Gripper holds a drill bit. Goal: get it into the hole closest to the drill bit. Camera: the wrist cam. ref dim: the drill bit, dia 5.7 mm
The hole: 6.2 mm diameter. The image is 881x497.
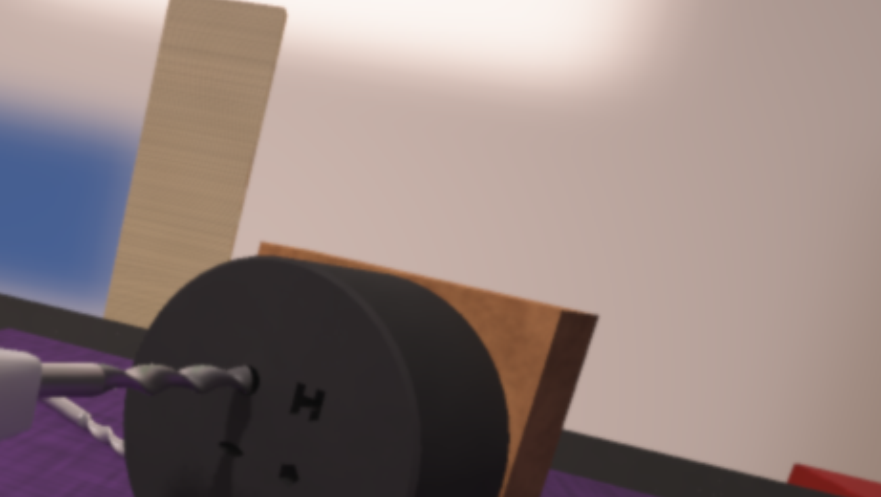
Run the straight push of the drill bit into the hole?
Yes. It's lined up and straight, so guide it straight in.
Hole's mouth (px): (247, 380)
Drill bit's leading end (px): (246, 380)
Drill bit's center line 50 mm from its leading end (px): (62, 380)
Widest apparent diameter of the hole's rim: 30 px
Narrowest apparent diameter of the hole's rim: 25 px
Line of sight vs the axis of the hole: 37 degrees
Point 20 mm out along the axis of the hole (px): (182, 380)
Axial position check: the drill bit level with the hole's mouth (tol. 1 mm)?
Yes
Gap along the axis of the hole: 0 mm
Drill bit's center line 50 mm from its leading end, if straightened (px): (61, 380)
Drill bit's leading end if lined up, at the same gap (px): (246, 380)
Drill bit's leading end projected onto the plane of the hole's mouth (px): (247, 380)
